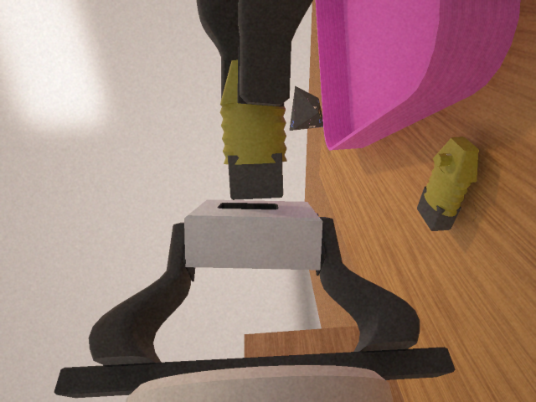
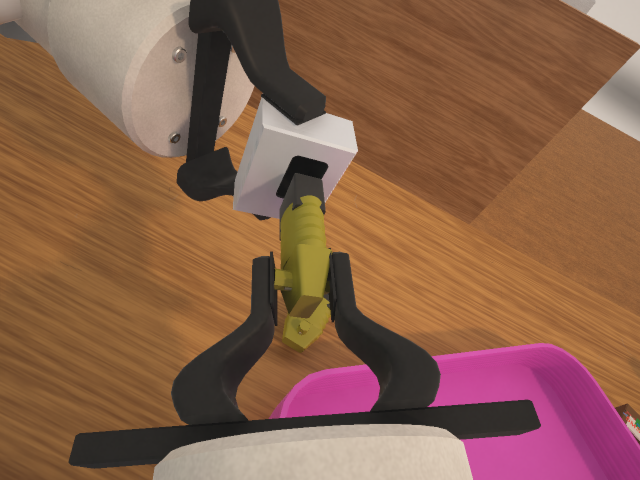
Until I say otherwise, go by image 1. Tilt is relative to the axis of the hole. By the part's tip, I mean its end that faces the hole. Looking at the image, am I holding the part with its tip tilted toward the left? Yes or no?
No

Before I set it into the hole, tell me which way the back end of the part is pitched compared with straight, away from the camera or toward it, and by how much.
Toward the camera by 2°

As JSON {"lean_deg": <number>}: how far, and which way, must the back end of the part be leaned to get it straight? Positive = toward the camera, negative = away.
{"lean_deg": -2}

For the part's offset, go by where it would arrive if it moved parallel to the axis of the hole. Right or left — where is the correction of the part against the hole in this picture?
Left
